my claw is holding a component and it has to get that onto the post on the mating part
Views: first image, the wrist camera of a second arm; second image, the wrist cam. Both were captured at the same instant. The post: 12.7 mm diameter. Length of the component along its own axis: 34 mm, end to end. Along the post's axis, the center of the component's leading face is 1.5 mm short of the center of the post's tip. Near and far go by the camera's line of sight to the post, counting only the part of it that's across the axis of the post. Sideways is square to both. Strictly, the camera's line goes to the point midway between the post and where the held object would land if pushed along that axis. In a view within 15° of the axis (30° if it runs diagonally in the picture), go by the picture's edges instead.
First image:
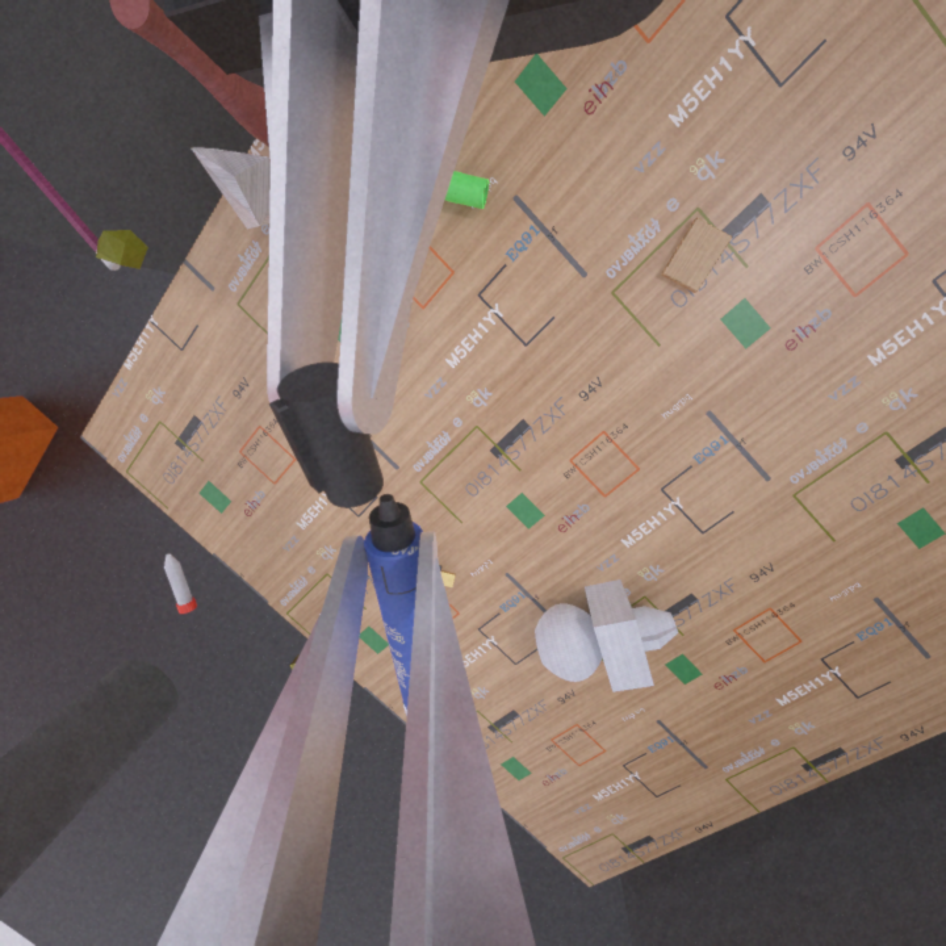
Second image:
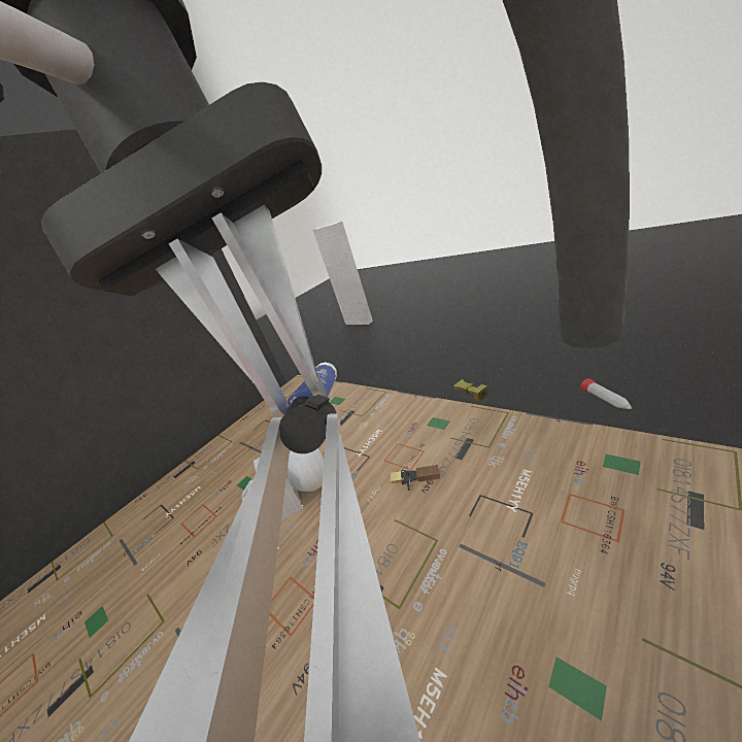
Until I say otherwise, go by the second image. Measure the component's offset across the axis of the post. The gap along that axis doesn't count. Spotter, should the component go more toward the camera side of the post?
No
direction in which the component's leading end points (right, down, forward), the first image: [0.09, 0.70, 0.71]
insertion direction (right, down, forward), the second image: [0.00, -0.19, 0.98]
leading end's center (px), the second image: (318, 417)
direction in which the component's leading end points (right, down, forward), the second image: [0.03, -0.02, 1.00]
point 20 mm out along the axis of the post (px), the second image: (287, 433)
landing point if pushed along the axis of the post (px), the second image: (319, 416)
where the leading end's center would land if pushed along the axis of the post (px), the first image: (356, 491)
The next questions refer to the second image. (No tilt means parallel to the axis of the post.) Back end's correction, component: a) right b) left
a
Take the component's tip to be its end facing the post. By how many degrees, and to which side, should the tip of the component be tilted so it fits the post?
6° to the left
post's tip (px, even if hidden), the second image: (297, 417)
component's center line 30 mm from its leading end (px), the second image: (304, 428)
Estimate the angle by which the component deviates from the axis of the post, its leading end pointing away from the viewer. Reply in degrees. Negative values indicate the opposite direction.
8
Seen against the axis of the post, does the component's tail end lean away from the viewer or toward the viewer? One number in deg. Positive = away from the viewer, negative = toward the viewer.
-8
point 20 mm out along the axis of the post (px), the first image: (373, 432)
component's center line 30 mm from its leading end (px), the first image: (319, 395)
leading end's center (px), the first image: (355, 486)
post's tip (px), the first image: (386, 497)
